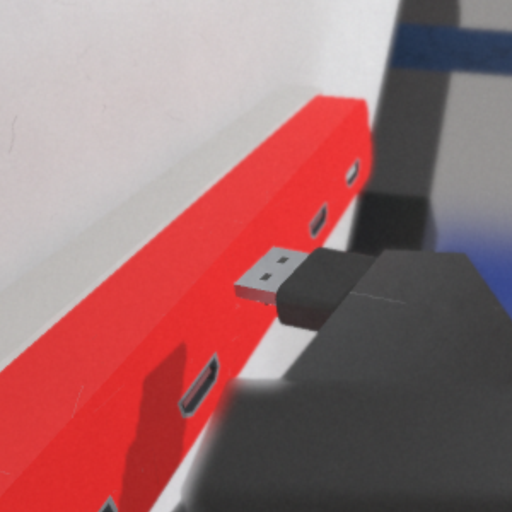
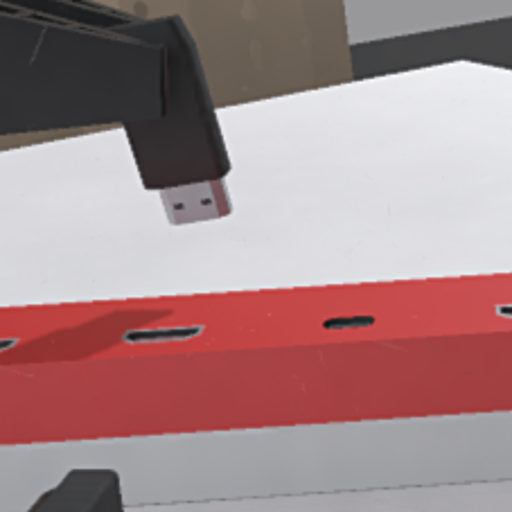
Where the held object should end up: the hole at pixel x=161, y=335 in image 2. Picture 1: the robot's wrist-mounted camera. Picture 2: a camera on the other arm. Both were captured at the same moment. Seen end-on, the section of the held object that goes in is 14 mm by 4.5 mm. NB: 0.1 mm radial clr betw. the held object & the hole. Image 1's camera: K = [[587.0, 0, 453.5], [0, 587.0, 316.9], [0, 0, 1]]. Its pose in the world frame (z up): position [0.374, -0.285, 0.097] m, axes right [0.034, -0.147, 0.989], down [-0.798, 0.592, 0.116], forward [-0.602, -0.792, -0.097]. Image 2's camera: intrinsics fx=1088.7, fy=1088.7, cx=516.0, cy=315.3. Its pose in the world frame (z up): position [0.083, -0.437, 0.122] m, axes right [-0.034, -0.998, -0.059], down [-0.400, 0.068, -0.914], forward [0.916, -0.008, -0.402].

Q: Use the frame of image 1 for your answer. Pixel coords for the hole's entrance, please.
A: [201, 387]
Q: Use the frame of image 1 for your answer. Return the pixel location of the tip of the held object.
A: [255, 274]
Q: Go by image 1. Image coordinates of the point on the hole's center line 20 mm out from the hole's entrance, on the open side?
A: [292, 399]
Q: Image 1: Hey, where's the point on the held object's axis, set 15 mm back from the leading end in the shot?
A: [330, 289]
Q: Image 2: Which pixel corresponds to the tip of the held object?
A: [200, 219]
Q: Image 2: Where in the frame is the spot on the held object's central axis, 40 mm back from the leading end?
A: [144, 36]
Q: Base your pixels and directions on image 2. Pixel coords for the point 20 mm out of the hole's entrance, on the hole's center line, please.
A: [142, 241]
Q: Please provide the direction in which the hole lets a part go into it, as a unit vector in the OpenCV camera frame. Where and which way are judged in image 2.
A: [0.06, 0.91, 0.40]
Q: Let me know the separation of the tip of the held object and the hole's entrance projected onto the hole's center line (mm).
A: 15.1 mm
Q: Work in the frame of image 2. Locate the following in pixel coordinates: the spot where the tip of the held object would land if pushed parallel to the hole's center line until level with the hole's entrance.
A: [212, 282]
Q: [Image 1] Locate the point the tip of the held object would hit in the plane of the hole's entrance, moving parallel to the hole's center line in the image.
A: [178, 265]
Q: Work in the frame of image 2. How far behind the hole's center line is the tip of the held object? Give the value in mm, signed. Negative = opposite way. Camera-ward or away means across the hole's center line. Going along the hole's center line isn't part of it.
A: +25.2
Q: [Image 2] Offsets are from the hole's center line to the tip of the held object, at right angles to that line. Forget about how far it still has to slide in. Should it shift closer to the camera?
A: Yes
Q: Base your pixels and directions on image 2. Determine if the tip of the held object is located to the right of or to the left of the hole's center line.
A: right
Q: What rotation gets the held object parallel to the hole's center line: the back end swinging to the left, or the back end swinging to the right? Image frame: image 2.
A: right
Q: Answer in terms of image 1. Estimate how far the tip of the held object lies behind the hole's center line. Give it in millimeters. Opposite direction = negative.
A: -15.3
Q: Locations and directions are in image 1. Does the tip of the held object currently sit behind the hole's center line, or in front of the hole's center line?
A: in front
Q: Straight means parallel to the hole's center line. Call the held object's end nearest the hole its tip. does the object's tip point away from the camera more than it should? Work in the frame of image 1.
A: yes
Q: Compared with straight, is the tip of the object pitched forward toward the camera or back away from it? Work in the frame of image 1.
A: The tip is pitched back away from the camera.
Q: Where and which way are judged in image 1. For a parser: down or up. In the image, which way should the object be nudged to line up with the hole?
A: down
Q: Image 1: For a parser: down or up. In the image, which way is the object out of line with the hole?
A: up
